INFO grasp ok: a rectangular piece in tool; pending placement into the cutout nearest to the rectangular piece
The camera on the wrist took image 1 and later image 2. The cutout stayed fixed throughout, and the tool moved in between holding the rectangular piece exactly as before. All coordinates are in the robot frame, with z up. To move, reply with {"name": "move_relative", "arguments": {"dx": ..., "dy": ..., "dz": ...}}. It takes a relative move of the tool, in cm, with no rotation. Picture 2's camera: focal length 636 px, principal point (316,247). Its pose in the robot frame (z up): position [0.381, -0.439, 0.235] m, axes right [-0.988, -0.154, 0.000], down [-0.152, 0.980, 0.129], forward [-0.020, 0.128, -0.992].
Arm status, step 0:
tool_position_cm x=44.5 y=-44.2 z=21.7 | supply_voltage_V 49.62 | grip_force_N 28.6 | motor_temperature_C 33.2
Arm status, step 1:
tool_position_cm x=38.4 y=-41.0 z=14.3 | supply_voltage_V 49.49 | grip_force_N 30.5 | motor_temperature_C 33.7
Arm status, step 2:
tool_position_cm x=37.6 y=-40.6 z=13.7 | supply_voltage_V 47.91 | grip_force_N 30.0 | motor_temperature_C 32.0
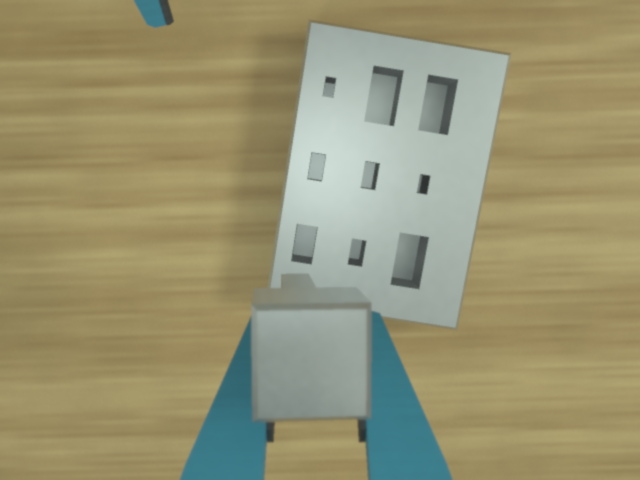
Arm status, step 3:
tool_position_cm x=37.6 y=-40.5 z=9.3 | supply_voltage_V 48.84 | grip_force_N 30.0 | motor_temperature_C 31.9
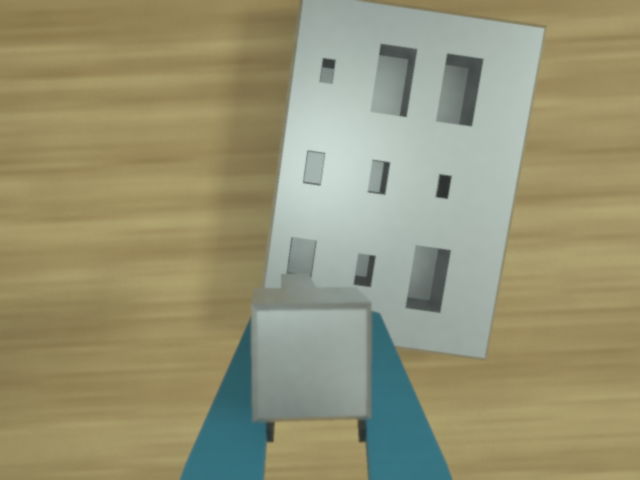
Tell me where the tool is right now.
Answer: x=37.6 y=-40.5 z=9.3
